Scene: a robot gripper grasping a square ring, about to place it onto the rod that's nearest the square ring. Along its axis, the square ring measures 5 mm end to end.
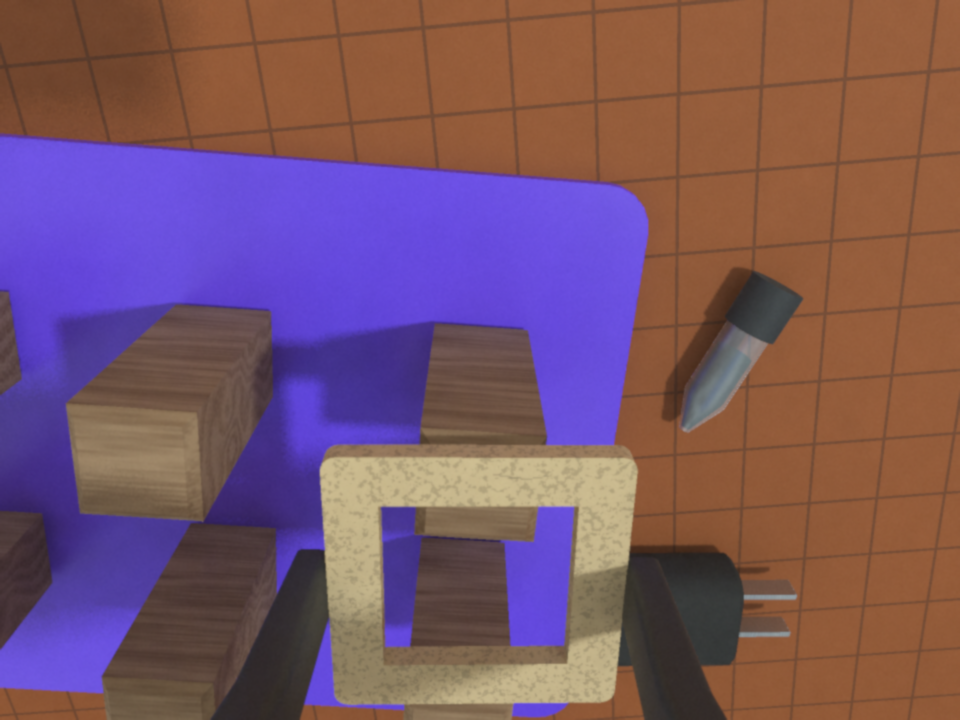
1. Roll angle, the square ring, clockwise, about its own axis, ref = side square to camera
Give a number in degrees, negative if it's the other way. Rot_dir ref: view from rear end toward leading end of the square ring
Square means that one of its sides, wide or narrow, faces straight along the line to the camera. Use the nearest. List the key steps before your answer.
Across its leading end, its midline runs from (331, 572) to (619, 571)
Square to the camera, that would run from (332, 578) to (620, 565)
So it's rolled about 3° clockwise
So: 3
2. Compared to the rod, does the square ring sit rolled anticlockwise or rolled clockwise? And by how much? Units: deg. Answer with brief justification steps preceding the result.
Across its leading end, its midline runs from (331, 572) to (619, 571)
Matched to the rod, that would run from (331, 565) to (618, 578)
So it's rolled about 4° anticlockwise
So: anticlockwise, 4°
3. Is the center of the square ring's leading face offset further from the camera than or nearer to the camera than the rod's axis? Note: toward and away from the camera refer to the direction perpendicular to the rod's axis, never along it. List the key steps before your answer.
Leading end at (476, 572), rod at (479, 492)
Gap along the axis ≈ 2.7 mm
Pushed straight on, it lands at (476, 563)
Its miss has a component of 70.3 px further from the camera
Scale that way ≈ 4.6 px/mm
Offset = 70.3 / 4.6 = 15.3 mm
So: further
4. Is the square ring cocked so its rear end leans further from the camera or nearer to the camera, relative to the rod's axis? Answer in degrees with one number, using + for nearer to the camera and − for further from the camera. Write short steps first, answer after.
If it were straight, the square ring would be seen about 38° from end-on
It's seen about 37° from end-on
Its rear end leans 38 - 37 = 1° nearer to the camera, so its leading end points further from the camera
So: 1
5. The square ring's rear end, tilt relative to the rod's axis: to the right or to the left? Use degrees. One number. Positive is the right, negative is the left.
1
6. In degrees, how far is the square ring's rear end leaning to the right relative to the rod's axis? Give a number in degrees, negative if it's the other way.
1
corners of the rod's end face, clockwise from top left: (430, 443), (535, 450), (525, 539), (424, 532)
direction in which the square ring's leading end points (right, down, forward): [-0.03, -0.36, 0.93]
